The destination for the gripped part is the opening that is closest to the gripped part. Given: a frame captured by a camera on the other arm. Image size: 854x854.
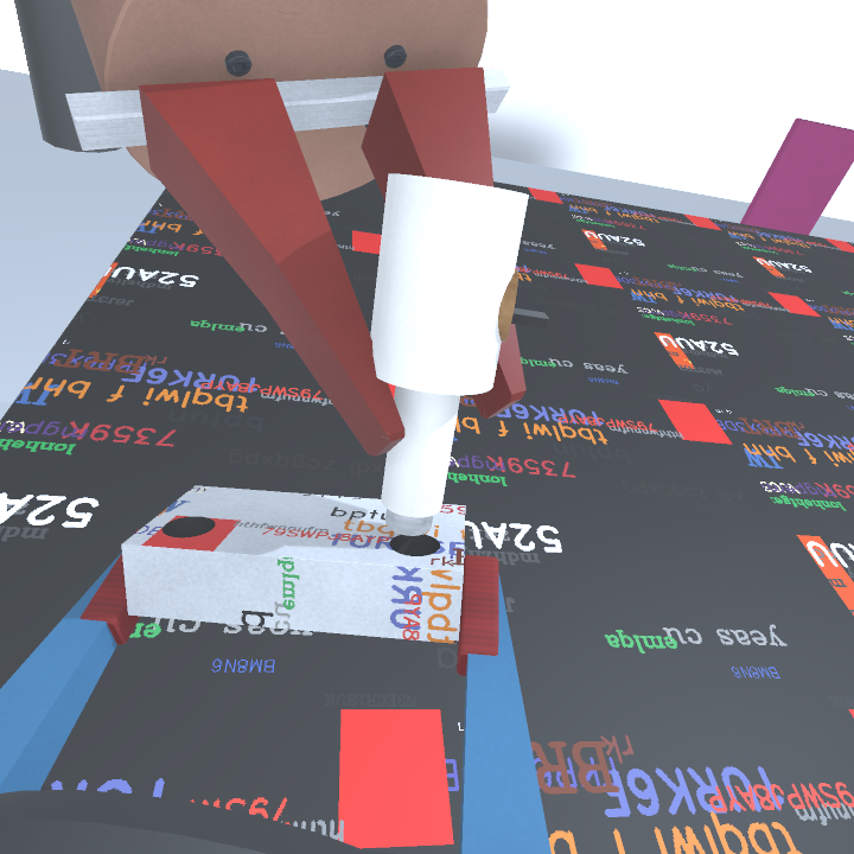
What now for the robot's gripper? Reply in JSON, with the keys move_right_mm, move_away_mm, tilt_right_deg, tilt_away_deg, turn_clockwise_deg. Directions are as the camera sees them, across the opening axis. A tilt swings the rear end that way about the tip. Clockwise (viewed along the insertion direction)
{"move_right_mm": 1.6, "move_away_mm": -3.4, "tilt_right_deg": -5, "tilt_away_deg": 5, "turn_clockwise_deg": 0}
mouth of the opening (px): [415, 544]
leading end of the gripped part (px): [408, 524]
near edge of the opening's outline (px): [414, 556]
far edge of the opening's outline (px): [415, 533]
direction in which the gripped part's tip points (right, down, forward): [-0.14, 0.93, 0.34]
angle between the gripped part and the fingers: 41.2 degrees
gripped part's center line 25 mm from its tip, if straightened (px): [413, 410]
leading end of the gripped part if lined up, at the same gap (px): [415, 531]
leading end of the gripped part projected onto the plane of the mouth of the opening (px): [407, 536]
